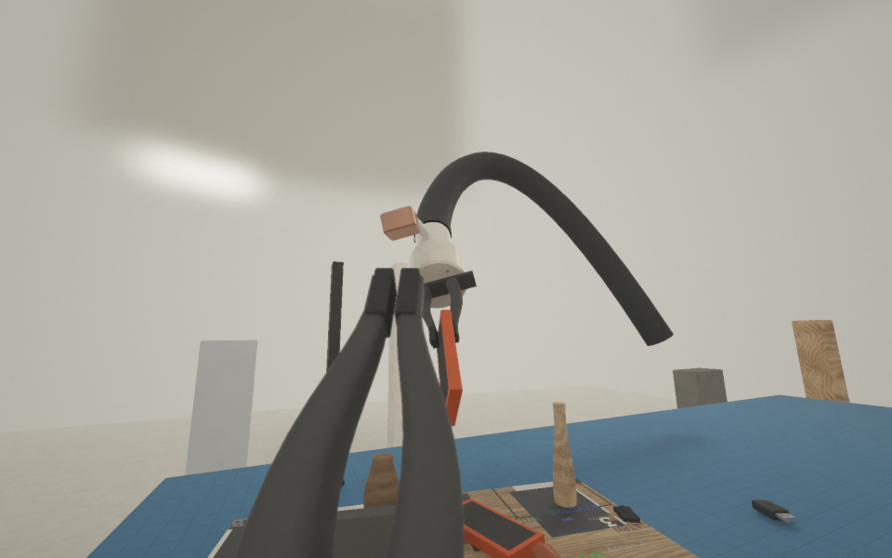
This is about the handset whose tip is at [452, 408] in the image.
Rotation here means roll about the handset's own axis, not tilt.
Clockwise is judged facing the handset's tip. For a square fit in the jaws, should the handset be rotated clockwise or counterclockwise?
counterclockwise
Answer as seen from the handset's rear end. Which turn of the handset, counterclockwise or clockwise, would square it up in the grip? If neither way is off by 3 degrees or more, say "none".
clockwise
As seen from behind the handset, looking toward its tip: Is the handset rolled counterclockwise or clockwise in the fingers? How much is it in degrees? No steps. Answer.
counterclockwise, 21 degrees
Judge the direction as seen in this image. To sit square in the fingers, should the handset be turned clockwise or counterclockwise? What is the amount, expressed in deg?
counterclockwise, 21 degrees
